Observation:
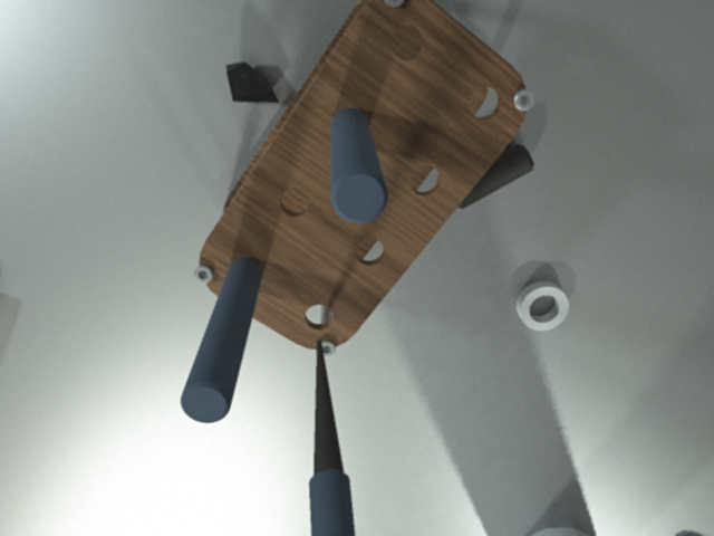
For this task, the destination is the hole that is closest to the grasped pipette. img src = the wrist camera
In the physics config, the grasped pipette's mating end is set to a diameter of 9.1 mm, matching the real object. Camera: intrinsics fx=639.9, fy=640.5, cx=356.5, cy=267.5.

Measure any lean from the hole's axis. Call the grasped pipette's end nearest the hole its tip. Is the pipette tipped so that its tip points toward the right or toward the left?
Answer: Its tip points toward the left.

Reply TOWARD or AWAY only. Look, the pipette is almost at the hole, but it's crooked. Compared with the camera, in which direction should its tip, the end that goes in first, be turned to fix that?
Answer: AWAY

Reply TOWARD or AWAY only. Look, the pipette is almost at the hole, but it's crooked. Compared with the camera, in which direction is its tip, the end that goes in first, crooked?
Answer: TOWARD

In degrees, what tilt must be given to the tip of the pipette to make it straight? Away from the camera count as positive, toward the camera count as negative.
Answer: +17°

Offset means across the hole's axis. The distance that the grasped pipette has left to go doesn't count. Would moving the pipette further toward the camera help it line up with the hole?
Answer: Yes

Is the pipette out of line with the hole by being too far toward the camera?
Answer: No

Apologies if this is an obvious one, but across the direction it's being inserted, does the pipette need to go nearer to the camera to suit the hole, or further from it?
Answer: nearer
